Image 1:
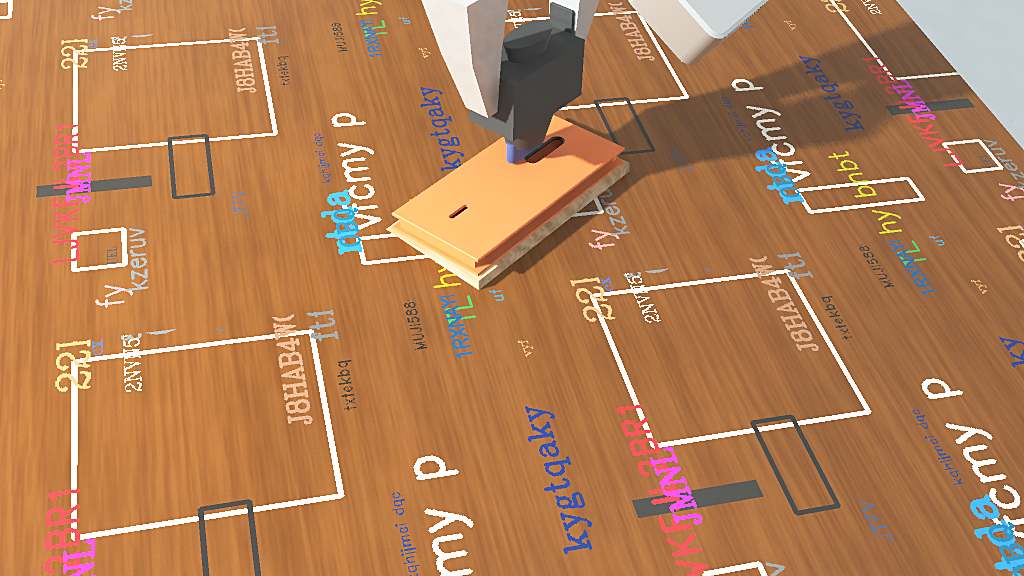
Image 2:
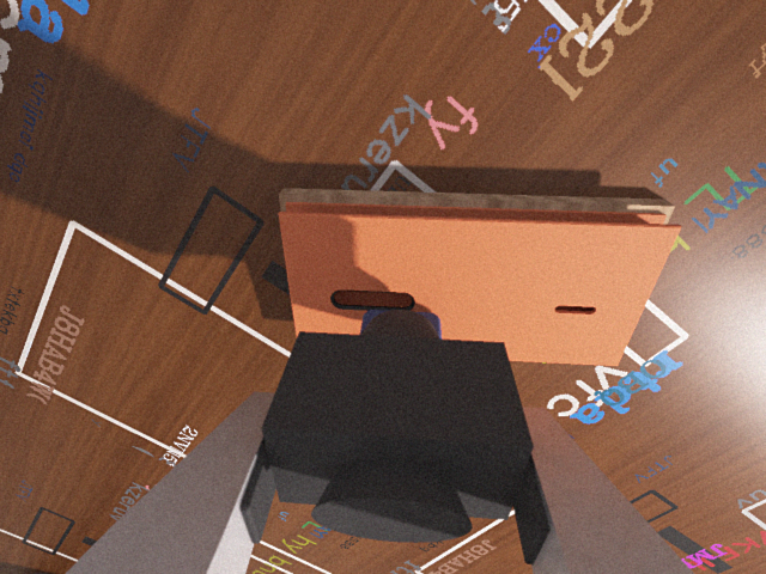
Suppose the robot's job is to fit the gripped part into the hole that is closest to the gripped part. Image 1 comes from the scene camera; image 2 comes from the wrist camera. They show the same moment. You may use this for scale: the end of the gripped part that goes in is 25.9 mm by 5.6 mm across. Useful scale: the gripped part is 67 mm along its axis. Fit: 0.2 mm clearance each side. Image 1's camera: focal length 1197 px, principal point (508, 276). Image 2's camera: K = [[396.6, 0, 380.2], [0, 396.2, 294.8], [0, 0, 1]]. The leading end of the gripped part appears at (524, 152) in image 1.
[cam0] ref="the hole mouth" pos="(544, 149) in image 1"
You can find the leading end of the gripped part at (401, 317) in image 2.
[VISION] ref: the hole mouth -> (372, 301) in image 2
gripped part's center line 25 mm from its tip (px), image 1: (525, 110)
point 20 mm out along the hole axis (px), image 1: (546, 116)
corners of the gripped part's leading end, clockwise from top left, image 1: (505, 160), (535, 139), (543, 143), (513, 164)
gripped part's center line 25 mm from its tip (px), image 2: (398, 370)
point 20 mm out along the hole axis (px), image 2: (366, 339)
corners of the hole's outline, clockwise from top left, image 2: (333, 291), (411, 295), (411, 310), (334, 306)
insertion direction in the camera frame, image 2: [0.07, -0.55, 0.83]
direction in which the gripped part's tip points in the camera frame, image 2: [0.08, -0.55, 0.83]
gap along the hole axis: 1.4 mm
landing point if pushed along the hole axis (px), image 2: (401, 315)
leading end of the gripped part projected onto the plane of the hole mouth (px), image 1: (524, 154)
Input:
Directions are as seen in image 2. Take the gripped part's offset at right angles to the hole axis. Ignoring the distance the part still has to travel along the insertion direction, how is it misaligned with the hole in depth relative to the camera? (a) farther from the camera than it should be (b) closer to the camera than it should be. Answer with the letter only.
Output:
a
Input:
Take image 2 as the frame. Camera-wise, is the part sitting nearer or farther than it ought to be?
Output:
farther
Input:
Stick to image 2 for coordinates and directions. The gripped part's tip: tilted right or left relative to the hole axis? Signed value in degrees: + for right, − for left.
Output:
0
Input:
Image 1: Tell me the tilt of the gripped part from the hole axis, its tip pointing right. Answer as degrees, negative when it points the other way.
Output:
0
